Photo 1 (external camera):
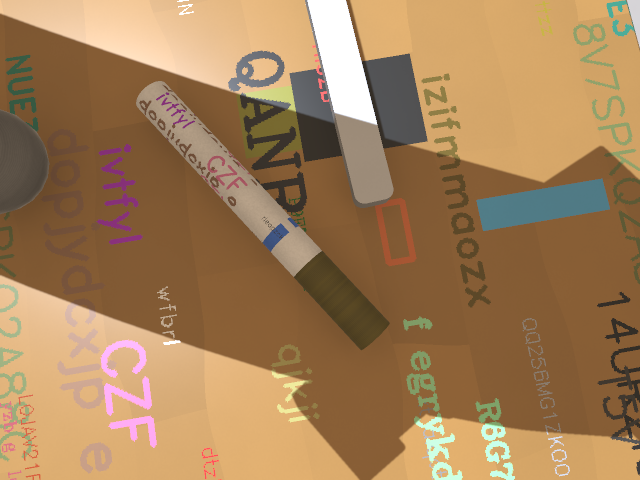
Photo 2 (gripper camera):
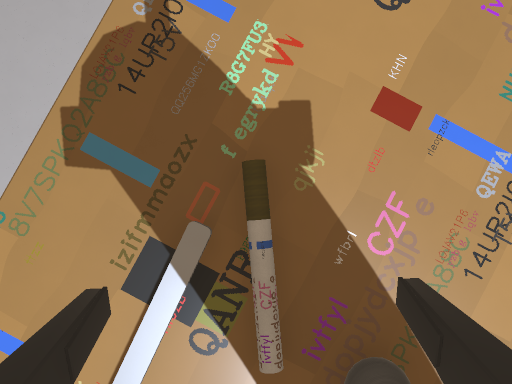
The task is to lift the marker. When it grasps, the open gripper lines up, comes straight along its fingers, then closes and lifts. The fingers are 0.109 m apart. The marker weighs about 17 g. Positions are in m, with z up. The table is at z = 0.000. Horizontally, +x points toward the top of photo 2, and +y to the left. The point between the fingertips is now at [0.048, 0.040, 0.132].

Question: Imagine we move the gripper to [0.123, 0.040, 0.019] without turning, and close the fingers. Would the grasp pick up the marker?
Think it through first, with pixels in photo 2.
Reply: Open fingertips: [169, 148] and [335, 143]
Their height above the table: 0.019 m
Way in: clear.
Between the pads: nothing. They close 0.003 m to the side of it.
Answer: No.

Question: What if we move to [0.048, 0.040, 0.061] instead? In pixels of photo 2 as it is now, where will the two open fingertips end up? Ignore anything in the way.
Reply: [153, 271] and [351, 265]

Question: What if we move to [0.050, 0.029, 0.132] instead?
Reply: [137, 294] and [423, 285]

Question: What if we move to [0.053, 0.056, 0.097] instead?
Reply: [100, 273] and [336, 265]

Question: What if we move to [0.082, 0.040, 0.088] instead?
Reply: [141, 211] and [364, 204]

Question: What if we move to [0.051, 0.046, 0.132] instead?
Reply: [93, 294] and [380, 284]

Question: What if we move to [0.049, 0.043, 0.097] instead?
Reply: [127, 281] and [362, 274]

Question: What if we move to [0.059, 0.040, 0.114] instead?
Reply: [124, 266] and [381, 258]
